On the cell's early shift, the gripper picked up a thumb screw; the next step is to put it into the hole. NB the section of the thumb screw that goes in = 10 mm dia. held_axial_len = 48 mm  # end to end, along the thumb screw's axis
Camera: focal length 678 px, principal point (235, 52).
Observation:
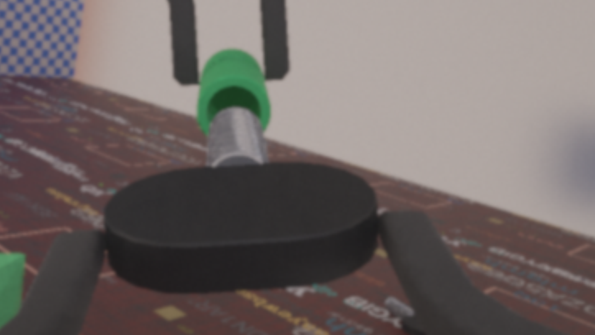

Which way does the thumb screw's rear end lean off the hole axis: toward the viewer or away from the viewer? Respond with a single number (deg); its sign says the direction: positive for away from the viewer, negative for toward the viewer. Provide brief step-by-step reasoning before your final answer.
If it were straight, the thumb screw would be seen about 18° from end-on
It's seen about 18° from end-on
Its rear end leans 18 - 18 = 0°
Answer: 0
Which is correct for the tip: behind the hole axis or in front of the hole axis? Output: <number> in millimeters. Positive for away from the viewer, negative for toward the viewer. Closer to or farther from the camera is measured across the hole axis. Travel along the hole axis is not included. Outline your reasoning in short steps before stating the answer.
Tip at (235, 132), hole at (233, 112)
Gap along the axis ≈ 12.9 mm
Pushed straight in, it lands at (234, 113)
Its miss has a component of 0.7 px away from the viewer
Scale that way ≈ 4.86 px/mm
Offset = 0.7 / 4.86 = 0.1 mm
Answer: 0.1
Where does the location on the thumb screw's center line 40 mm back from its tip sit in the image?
(242, 234)
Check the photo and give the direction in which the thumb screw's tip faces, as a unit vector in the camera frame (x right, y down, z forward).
[-0.02, -0.19, 0.98]
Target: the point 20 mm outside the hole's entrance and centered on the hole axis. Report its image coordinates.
(235, 145)
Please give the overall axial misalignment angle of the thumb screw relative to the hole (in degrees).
0°
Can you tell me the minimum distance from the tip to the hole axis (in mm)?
0.2 mm
